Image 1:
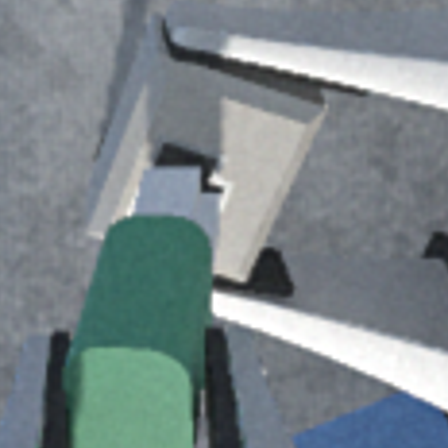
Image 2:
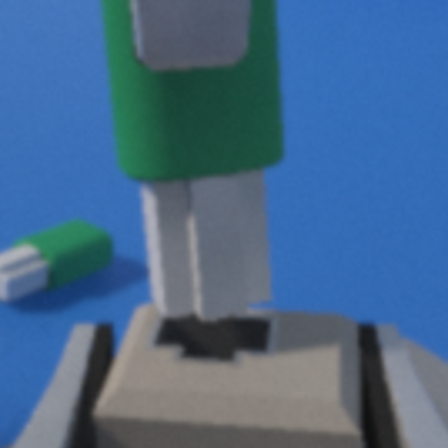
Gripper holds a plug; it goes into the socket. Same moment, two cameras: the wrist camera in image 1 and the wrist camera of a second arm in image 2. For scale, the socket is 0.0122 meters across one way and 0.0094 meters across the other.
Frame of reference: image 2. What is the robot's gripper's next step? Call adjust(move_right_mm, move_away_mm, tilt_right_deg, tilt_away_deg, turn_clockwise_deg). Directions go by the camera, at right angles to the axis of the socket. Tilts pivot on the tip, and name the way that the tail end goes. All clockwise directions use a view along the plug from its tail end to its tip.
adjust(0.3, 0.0, 4, -8, 23)
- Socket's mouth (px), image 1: (173, 192)
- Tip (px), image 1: (174, 209)
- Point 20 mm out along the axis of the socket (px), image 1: (181, 277)
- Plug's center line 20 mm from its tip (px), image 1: (153, 304)
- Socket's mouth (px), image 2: (214, 332)
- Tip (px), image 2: (211, 301)
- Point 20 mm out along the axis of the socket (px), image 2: (213, 160)
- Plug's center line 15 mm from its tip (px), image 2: (200, 165)
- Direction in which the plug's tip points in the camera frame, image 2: [0.07, 0.96, 0.28]
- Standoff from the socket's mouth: 0.0038 m
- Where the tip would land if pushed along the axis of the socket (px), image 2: (211, 331)
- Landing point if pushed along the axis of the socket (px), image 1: (172, 194)
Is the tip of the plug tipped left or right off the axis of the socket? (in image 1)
Right
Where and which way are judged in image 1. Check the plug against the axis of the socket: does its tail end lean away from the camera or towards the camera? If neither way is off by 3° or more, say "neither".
neither
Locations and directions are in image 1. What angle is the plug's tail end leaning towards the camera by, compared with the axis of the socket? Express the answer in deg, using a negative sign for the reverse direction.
-1
